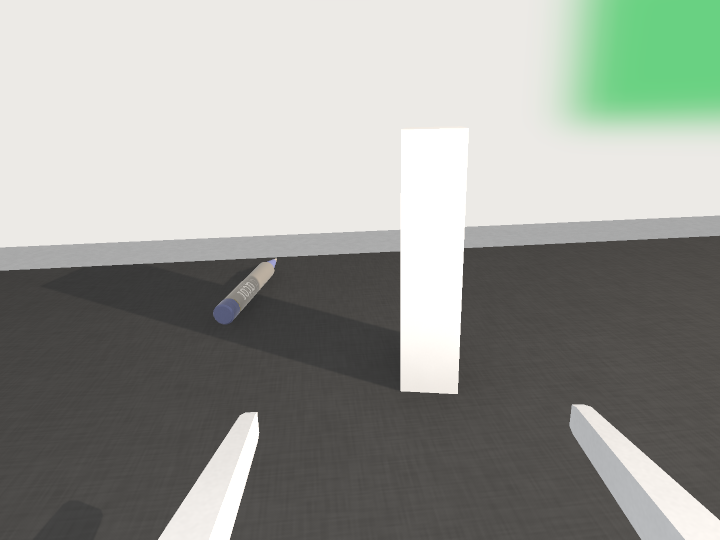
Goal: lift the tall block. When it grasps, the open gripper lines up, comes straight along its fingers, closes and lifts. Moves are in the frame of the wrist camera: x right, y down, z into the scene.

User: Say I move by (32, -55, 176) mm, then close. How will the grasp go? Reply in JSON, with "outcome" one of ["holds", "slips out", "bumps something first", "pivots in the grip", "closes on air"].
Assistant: {"outcome": "holds"}

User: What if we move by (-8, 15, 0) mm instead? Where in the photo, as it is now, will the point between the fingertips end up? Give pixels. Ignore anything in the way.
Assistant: (372, 495)

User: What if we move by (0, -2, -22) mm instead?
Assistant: (430, 447)

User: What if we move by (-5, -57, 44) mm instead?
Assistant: (379, 173)

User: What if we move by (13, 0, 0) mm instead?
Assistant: (483, 418)
